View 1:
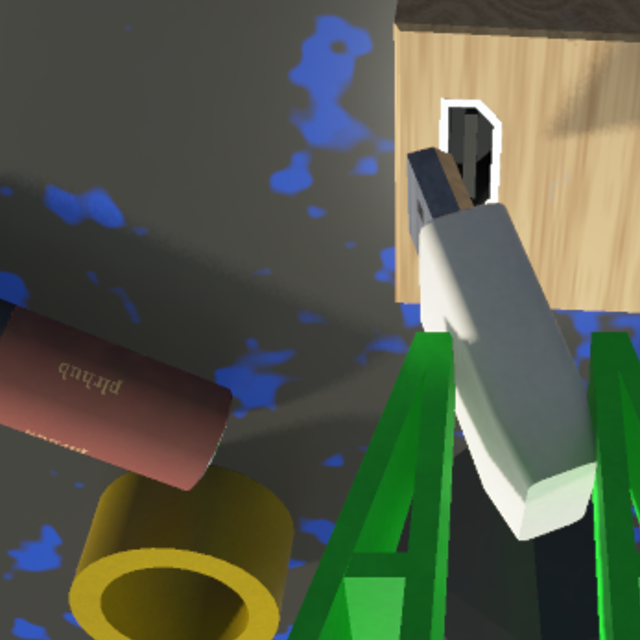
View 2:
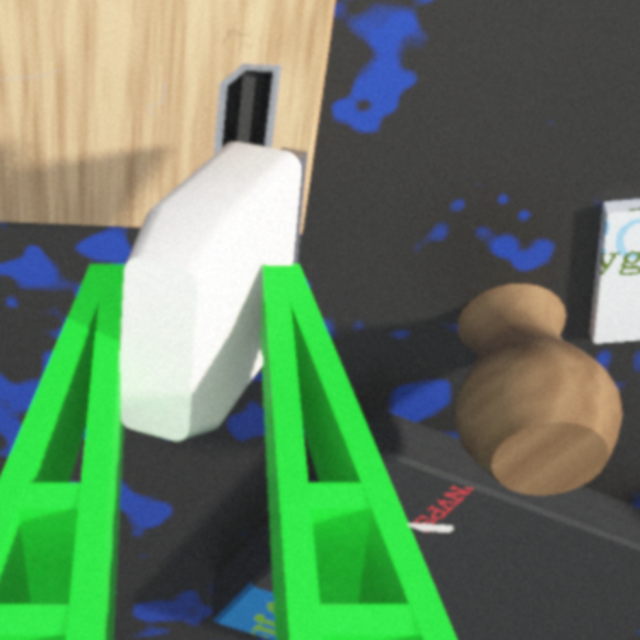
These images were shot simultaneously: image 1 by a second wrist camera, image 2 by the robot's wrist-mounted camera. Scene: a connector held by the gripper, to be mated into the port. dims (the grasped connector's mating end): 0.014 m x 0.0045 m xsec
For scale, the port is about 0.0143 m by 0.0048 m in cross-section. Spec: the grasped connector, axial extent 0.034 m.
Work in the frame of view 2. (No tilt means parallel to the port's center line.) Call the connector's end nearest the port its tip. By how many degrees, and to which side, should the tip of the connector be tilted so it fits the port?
19° to the left
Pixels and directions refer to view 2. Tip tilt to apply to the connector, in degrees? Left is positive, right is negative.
+19°
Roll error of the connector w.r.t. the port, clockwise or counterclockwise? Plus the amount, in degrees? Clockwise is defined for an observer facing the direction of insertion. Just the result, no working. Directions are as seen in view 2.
counterclockwise, 3 degrees
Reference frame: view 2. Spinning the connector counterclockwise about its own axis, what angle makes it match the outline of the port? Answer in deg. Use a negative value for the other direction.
-3
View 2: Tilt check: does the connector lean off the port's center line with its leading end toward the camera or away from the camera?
away
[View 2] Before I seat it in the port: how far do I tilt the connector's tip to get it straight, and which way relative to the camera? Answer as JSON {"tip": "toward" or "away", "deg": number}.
{"tip": "toward", "deg": 22}
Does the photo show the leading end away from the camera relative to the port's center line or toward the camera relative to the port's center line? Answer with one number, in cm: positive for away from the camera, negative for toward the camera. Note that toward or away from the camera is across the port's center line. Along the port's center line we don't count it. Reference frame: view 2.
0.45
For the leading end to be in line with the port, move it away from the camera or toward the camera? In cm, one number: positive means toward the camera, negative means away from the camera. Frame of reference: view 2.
0.45
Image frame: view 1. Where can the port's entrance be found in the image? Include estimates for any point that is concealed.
(469, 161)
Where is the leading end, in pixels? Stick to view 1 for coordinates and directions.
(428, 186)
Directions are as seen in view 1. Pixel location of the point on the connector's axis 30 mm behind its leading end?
(540, 461)
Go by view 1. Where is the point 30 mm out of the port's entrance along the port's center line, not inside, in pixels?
(458, 368)
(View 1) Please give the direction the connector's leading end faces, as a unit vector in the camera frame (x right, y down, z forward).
[-0.36, -0.79, 0.50]
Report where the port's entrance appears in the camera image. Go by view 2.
(245, 123)
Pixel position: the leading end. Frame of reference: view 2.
(282, 209)
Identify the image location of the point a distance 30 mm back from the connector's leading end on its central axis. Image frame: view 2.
(175, 330)
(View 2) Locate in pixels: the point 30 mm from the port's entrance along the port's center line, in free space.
(256, 326)
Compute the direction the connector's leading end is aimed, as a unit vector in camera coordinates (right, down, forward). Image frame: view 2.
[0.36, -0.25, 0.90]
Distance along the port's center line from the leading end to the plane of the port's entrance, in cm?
0.94 cm
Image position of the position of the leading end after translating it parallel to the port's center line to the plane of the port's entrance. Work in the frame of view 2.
(277, 153)
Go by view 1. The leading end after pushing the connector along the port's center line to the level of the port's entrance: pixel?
(433, 130)
